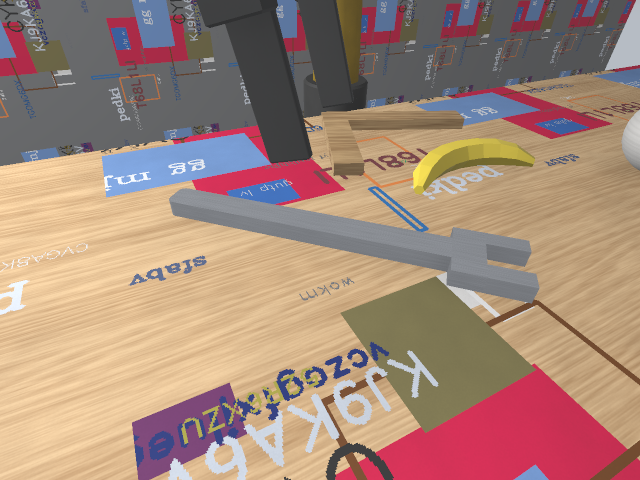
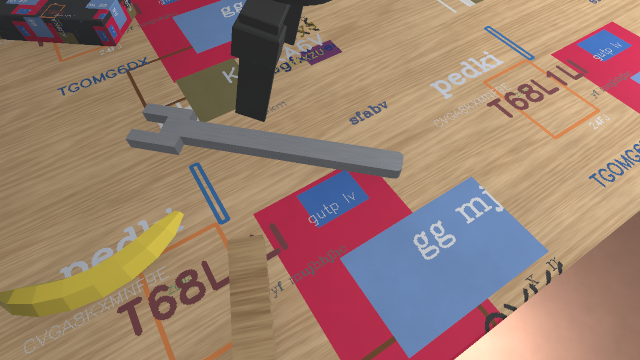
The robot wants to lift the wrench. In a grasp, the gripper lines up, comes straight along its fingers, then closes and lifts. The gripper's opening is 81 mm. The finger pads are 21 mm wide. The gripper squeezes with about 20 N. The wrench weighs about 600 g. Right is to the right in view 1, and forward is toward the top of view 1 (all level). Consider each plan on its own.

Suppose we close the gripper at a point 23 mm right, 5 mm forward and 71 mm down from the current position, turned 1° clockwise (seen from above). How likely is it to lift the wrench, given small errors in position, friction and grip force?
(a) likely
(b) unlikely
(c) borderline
a

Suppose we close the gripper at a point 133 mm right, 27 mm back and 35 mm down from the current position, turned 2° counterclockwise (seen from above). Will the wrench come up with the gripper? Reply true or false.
false

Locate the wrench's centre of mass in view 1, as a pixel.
[350, 235]
